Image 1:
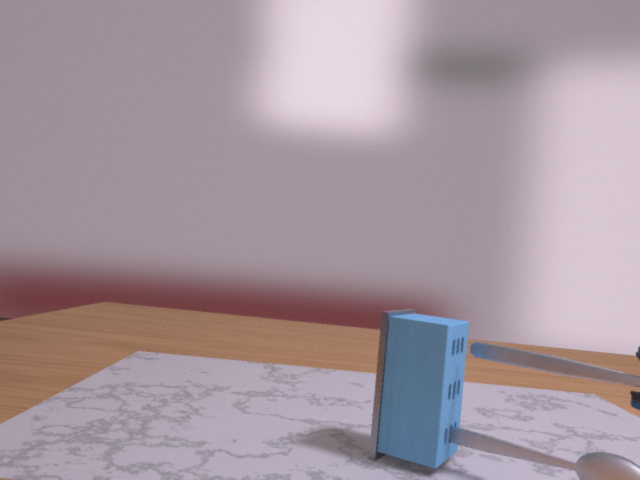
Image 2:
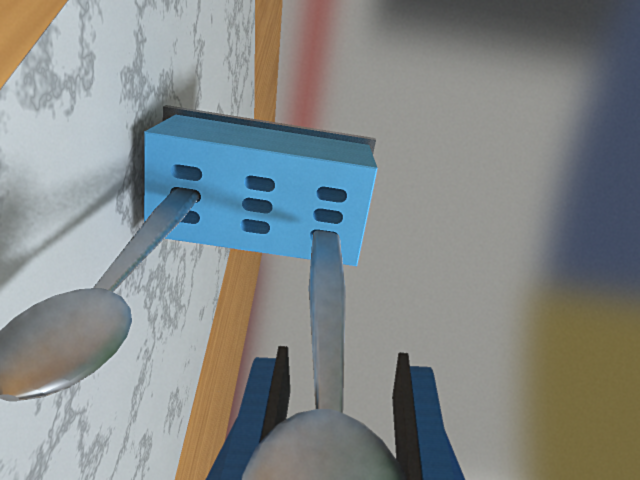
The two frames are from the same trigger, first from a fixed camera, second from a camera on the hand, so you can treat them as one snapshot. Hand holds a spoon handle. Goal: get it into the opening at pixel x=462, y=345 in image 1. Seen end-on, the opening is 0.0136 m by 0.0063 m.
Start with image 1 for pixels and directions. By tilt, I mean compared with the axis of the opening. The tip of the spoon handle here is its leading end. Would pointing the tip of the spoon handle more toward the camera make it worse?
No
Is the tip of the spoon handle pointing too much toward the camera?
No
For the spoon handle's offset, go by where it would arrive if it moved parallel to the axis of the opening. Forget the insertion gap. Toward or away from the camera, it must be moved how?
Away from the camera
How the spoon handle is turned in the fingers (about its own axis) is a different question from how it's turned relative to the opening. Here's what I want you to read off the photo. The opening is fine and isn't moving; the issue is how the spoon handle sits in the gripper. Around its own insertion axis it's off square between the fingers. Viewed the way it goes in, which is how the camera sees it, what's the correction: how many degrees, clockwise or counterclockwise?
8.9 degrees counterclockwise
